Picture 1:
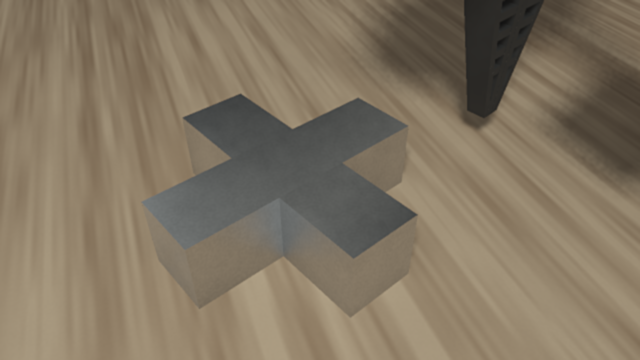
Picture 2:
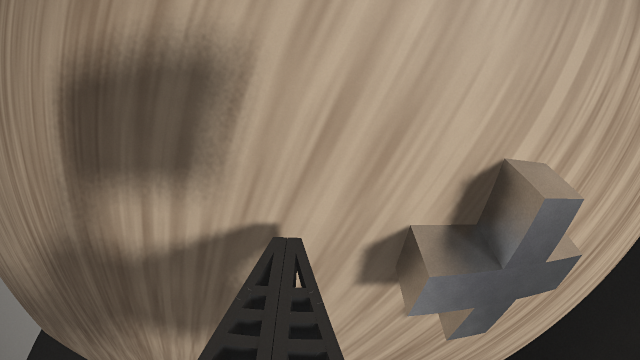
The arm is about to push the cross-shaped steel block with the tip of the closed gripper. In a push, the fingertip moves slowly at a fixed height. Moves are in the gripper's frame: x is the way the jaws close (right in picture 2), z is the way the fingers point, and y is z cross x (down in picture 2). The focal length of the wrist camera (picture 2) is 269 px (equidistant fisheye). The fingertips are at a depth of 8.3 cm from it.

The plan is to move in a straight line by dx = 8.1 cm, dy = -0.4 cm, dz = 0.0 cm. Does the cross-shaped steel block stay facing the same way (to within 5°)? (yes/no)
no

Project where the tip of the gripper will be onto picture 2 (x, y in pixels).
(510, 230)

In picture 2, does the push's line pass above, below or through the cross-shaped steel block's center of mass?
Above it
